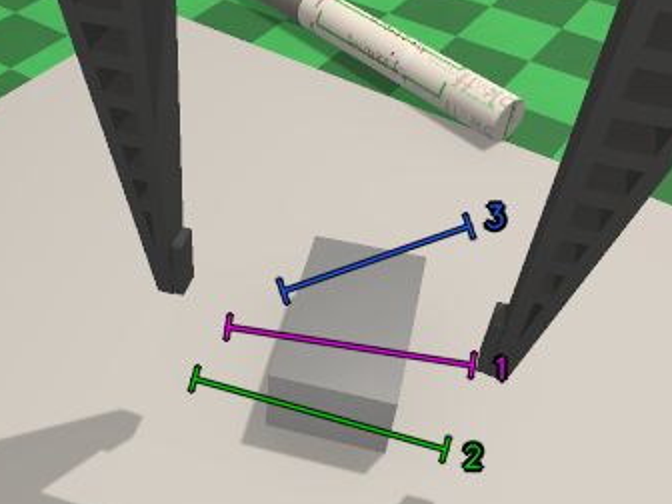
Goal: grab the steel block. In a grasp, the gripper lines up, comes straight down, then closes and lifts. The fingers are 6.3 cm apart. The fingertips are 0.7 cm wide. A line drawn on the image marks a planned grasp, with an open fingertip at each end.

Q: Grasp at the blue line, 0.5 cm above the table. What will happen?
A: A finger catches its edge, and pushes it aside.
